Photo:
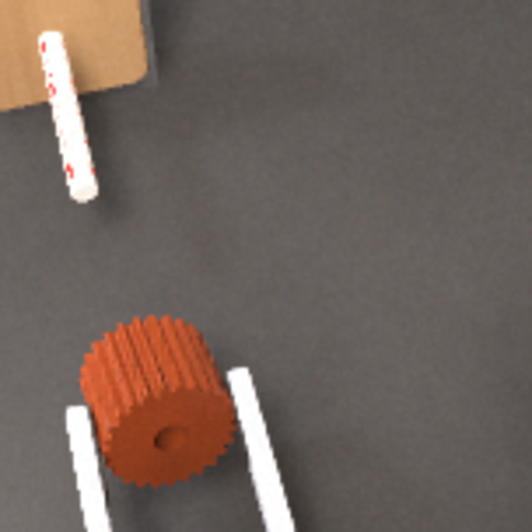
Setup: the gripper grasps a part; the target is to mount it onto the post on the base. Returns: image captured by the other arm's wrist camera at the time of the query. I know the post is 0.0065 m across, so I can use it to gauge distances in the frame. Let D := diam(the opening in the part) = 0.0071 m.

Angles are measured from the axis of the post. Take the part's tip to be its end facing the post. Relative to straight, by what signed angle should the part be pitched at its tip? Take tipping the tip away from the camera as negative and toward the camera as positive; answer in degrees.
+14°
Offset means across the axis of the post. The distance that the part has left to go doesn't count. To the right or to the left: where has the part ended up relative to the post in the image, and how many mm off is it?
To the right, 4.2 mm
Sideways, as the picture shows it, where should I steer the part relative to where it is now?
Further left
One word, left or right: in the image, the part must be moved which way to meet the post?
left
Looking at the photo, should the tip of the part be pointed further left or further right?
It should be pointed further right.
